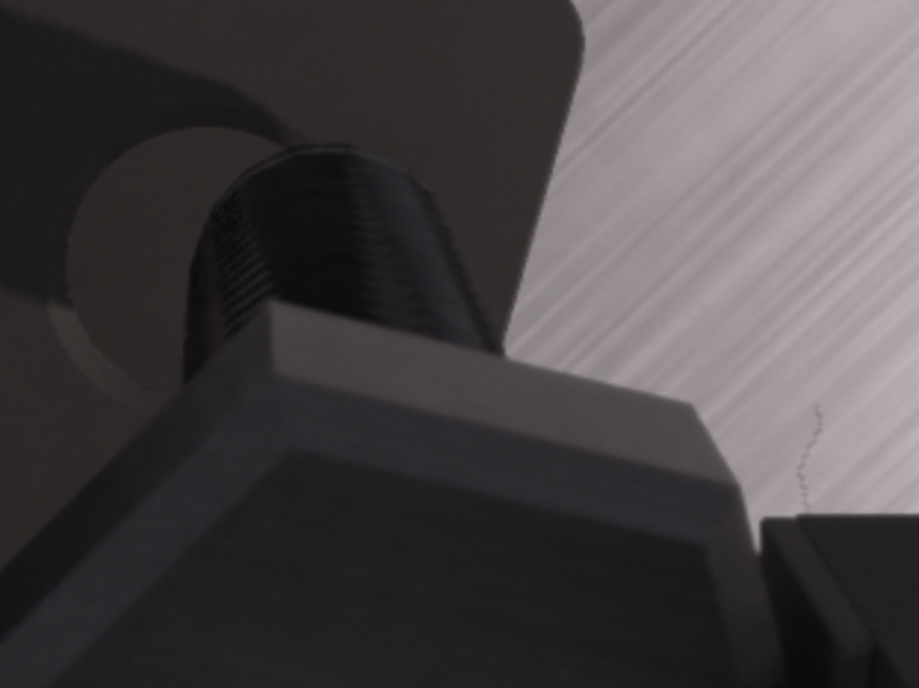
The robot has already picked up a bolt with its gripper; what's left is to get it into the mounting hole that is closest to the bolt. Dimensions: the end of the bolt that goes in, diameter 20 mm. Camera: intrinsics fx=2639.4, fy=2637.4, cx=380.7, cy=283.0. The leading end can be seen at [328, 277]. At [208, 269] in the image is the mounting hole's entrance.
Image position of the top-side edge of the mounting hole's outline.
[206, 128]
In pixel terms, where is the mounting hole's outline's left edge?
[65, 271]
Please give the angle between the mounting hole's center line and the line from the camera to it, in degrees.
13°
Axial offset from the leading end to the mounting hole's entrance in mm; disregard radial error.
Hard to tell from nearly end-on: about 0 to 9 mm. A side view would help.
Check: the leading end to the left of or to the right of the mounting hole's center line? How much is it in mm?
right, 8.6 mm
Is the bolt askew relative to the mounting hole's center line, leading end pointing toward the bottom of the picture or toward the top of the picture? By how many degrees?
0°
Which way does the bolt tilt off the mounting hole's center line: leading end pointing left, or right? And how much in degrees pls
0°
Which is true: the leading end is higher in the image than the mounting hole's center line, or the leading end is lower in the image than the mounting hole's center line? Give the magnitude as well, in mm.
higher, 0.8 mm
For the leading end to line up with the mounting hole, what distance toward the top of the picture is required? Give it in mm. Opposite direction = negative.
-0.8
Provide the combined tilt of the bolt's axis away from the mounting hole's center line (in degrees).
0°
